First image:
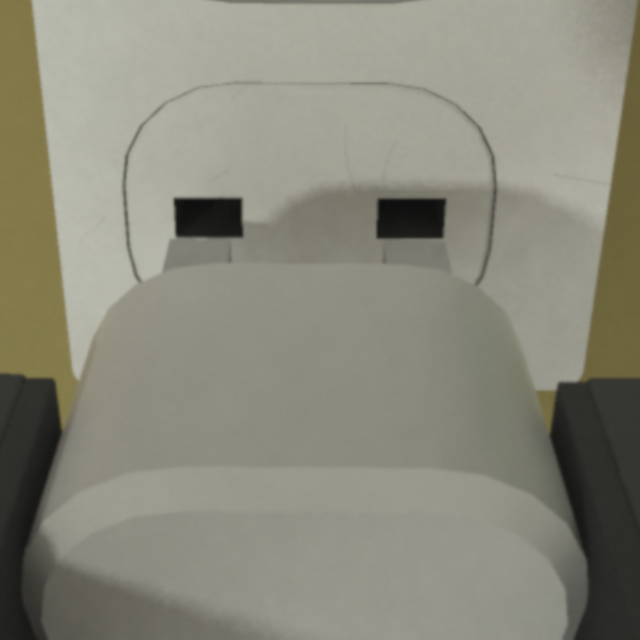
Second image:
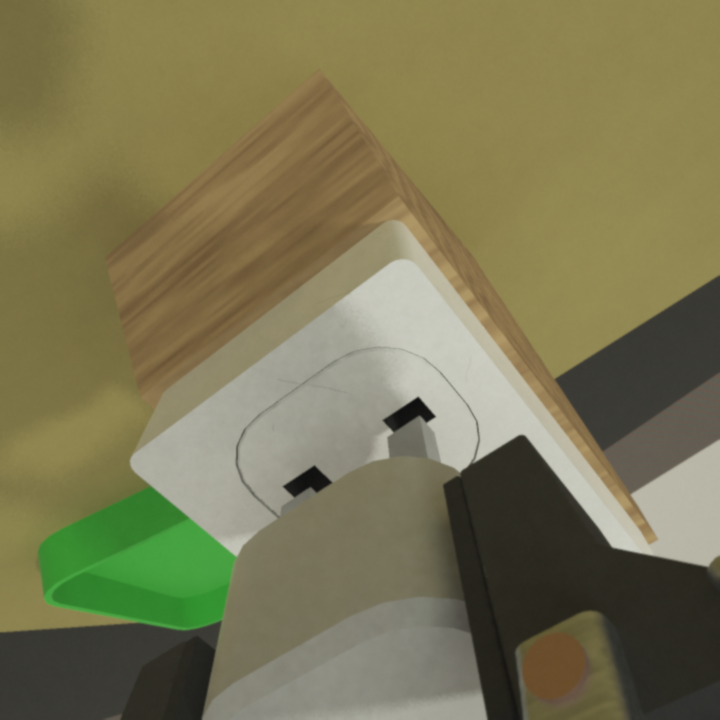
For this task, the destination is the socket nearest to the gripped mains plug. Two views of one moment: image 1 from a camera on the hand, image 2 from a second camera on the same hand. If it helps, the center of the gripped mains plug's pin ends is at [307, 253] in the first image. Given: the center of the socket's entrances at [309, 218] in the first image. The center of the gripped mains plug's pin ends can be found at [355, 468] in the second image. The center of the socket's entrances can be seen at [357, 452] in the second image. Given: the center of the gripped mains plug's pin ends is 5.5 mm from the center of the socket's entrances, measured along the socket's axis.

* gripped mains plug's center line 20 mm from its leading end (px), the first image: [306, 384]
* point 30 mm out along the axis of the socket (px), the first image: [311, 413]
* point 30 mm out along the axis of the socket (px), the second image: [360, 591]
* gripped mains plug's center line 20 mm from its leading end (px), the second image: [358, 560]
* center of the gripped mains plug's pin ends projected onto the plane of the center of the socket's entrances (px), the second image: [355, 448]
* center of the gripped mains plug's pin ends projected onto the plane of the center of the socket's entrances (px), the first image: [307, 225]
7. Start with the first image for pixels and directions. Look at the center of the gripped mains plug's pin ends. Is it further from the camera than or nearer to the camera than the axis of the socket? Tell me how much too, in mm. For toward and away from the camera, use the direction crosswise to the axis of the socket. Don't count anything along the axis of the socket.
0.9 mm further
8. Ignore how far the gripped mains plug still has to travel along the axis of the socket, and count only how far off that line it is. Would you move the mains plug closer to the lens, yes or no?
Yes
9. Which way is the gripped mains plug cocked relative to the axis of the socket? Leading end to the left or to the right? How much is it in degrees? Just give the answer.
0 degrees
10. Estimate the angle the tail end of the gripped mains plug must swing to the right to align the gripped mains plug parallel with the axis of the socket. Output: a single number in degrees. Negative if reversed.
0
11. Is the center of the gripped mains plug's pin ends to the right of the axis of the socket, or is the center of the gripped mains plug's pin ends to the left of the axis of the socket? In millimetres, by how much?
0.3 mm left
